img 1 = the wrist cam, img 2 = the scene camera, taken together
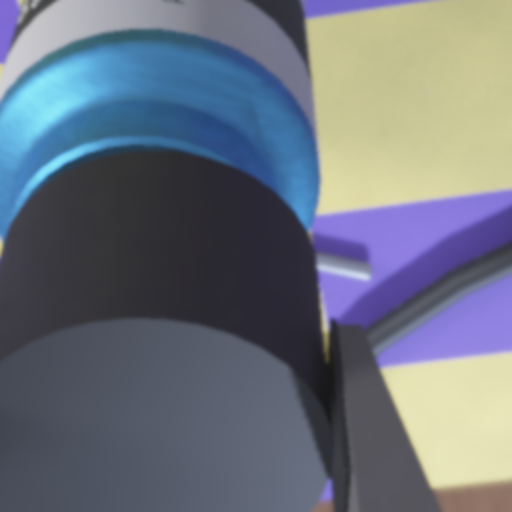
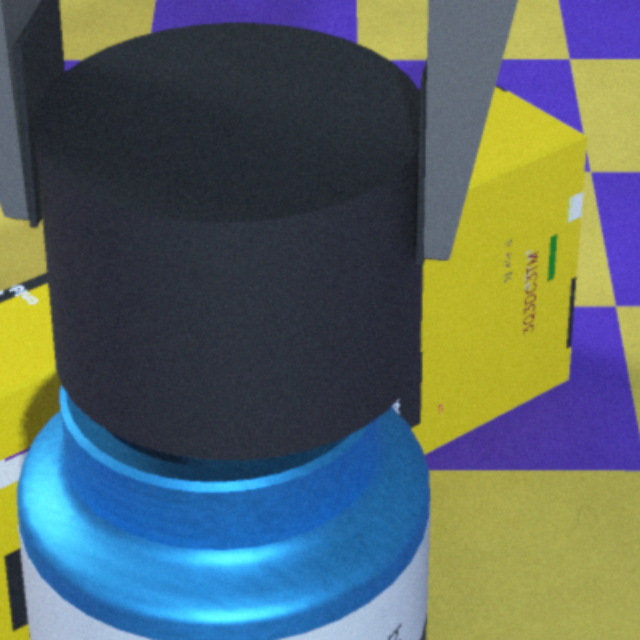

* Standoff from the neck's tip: 5.8 mm
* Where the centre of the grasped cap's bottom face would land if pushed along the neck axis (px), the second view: (239, 383)
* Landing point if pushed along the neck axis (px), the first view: (161, 252)
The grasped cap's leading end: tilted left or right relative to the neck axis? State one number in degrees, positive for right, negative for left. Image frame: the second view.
0.0
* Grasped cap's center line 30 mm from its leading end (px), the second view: (231, 126)
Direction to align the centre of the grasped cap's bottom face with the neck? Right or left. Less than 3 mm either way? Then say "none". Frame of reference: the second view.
none
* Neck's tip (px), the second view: (220, 382)
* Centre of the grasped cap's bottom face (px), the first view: (159, 279)
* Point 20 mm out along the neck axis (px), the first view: (136, 353)
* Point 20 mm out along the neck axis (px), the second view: (215, 244)
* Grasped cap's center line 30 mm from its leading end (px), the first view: (147, 447)
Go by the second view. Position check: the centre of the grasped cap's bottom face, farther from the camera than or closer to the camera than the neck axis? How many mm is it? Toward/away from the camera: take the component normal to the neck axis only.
Closer, 0.4 mm
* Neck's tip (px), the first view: (144, 252)
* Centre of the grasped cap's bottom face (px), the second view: (238, 344)
